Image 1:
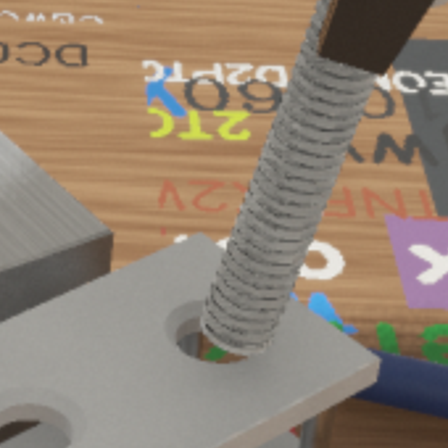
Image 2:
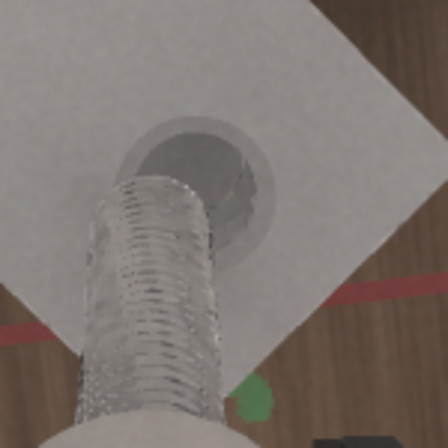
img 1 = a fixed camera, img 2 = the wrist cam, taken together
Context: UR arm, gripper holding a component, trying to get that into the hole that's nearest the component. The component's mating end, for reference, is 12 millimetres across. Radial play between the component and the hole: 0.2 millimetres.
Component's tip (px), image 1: [235, 331]
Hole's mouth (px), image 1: [215, 330]
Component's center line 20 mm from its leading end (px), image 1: [274, 230]
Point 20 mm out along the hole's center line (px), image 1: [229, 226]
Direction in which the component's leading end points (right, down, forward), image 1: [-0.25, 0.79, 0.56]
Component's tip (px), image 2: [151, 230]
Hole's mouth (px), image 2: [195, 196]
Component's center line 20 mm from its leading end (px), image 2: [151, 306]
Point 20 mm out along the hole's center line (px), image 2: [199, 229]
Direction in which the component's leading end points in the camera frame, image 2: [0.00, -0.41, 0.91]
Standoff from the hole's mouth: 3.6 mm
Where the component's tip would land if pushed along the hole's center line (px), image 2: [151, 224]
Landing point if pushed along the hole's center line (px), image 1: [232, 349]
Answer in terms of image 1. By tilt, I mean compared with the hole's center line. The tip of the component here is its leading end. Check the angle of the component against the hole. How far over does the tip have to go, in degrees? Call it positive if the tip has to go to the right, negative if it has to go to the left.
+10°
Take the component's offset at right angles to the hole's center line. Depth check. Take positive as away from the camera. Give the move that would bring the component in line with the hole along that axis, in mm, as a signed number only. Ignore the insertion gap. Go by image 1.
+4.2
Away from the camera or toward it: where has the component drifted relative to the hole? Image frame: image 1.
Toward it
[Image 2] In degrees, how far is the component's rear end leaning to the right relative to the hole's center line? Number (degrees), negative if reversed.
0
